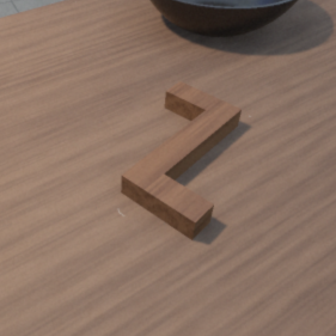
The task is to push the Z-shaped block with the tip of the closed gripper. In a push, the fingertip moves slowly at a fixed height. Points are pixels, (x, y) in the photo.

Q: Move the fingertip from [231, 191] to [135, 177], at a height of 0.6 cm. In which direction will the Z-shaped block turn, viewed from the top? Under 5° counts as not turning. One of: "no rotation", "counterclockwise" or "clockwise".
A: clockwise
